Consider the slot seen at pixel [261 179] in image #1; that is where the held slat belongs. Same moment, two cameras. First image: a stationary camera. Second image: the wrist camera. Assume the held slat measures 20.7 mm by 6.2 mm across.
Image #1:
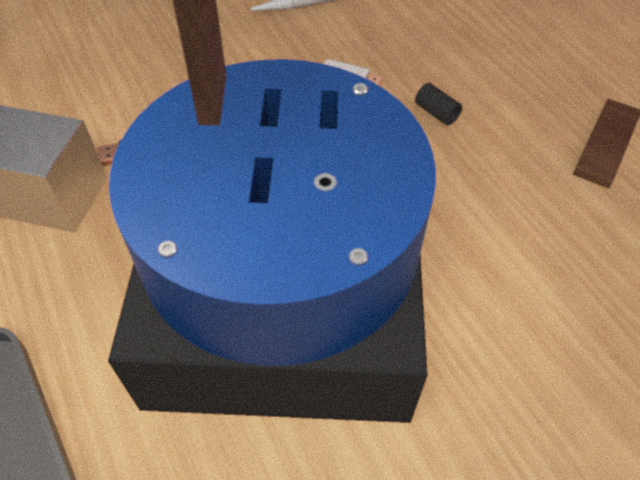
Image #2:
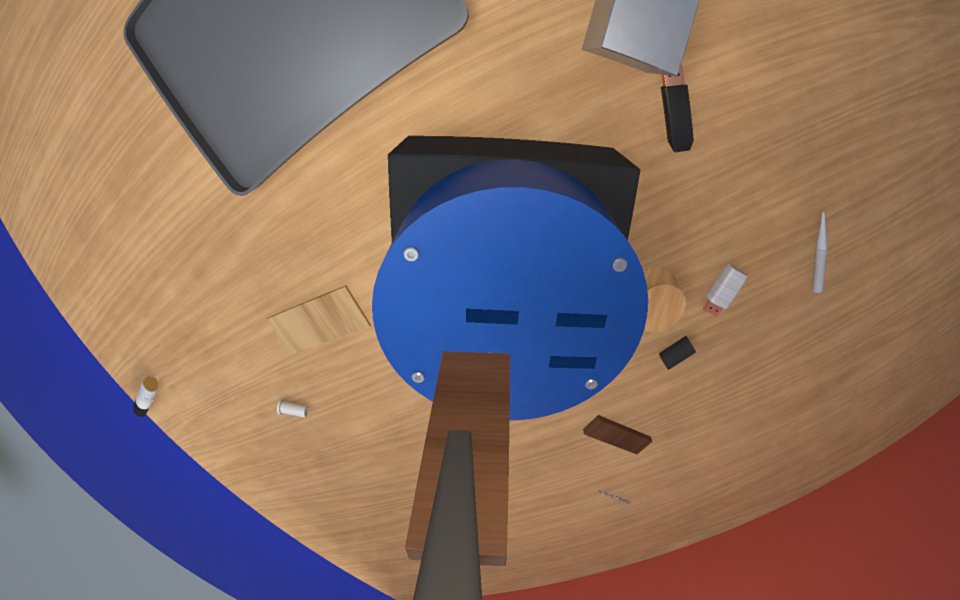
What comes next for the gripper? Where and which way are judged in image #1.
Roll the held slat 2 degrees clockwise, as seen from its back end. Move the held slat 11.6 mm to the right and 2.8 mm further from the camera. Then push it straight in.
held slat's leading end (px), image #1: (213, 100)
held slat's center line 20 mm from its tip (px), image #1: (203, 44)
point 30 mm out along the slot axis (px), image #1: (254, 115)
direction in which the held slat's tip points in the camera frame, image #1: [-0.02, 0.56, 0.83]
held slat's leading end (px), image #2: (476, 359)
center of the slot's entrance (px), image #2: (492, 316)
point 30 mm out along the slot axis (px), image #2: (491, 364)
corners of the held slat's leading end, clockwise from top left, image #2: (443, 350), (510, 352), (509, 368), (444, 365)
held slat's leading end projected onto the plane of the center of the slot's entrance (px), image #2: (480, 293)
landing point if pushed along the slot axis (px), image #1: (229, 190)
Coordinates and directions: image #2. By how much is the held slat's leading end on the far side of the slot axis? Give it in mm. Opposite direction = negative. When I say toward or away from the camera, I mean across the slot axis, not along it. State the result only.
-10.8
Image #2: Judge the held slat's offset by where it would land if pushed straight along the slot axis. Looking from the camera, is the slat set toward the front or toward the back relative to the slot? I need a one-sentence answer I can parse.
It is set toward the front.
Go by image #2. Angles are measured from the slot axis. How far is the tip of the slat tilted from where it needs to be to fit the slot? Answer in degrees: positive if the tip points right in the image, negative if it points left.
+2°
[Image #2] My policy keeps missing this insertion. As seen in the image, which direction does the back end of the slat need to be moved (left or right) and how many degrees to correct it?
Right, 2 degrees
